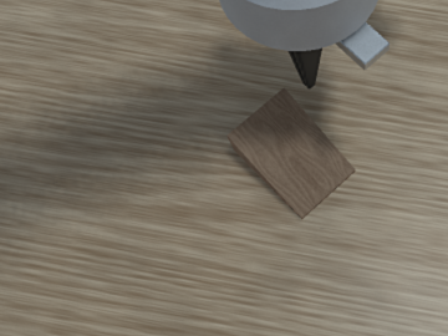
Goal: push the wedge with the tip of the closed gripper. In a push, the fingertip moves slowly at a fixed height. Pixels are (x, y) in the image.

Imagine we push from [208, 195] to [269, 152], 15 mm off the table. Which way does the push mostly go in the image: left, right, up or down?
right

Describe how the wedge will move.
It slides along with almost no turn.
